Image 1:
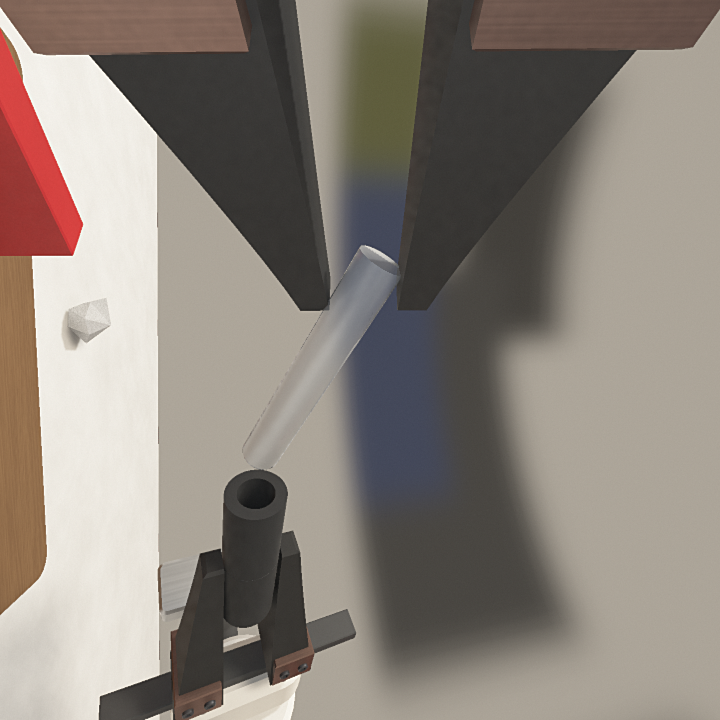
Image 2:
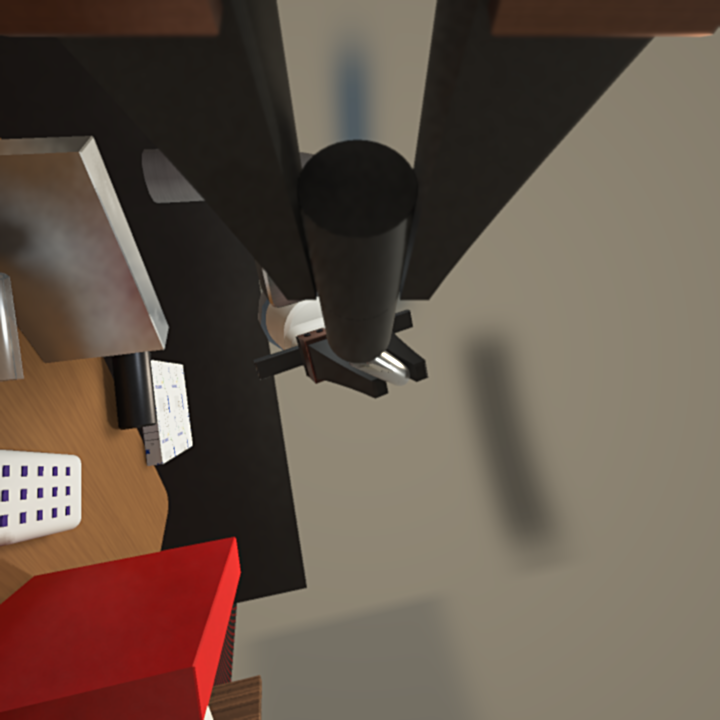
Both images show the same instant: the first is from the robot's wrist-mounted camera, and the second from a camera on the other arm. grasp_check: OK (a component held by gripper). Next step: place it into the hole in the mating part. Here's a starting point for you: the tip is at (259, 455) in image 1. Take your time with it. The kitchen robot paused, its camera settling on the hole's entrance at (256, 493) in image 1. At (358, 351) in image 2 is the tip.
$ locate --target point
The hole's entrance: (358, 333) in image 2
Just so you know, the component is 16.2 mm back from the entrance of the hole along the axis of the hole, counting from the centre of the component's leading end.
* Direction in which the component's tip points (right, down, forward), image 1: [-0.50, 0.73, 0.47]
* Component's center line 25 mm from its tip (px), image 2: (377, 362)
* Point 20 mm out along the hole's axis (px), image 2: (358, 354)
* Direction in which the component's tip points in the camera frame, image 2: [-0.29, -0.15, -0.94]
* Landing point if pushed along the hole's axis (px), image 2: (358, 333)
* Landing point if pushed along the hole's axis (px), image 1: (256, 493)
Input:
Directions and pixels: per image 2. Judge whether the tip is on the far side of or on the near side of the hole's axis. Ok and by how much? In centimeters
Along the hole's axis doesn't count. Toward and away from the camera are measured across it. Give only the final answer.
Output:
0.01 cm to the near side
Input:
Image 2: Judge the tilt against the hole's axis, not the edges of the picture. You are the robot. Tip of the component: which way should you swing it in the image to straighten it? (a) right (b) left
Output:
a
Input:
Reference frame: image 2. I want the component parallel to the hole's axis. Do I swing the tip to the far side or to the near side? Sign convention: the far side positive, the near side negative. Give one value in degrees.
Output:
9.0
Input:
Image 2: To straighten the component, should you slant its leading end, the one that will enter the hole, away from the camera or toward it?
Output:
away
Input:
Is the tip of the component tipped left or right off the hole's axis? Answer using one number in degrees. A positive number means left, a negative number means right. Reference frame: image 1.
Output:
18.9
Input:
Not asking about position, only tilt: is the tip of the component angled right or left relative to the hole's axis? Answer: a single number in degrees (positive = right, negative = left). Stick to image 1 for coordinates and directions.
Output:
-18.9
